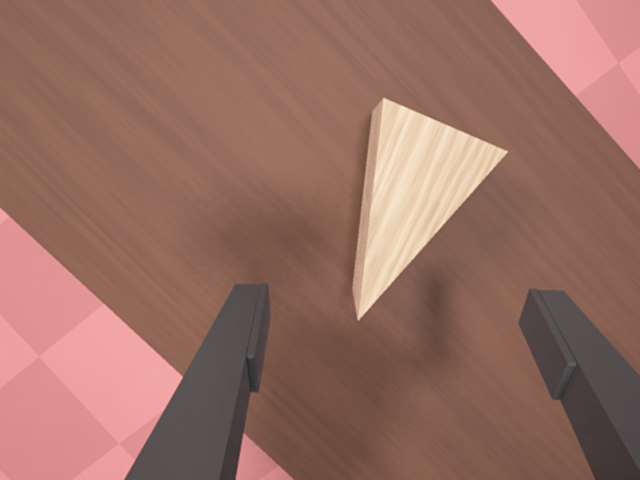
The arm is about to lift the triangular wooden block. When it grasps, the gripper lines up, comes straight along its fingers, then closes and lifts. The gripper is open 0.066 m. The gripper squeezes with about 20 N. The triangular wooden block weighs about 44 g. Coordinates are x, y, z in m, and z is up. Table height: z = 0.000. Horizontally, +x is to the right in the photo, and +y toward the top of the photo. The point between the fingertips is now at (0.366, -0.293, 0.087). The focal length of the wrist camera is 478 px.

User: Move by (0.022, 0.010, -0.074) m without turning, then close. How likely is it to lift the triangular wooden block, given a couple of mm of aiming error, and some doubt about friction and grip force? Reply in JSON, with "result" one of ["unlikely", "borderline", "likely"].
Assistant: {"result": "likely"}

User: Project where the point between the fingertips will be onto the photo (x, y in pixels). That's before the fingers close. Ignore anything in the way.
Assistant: (426, 225)

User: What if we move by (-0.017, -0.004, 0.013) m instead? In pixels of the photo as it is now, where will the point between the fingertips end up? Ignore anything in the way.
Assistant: (332, 333)

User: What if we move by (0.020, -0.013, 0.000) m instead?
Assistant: (470, 350)
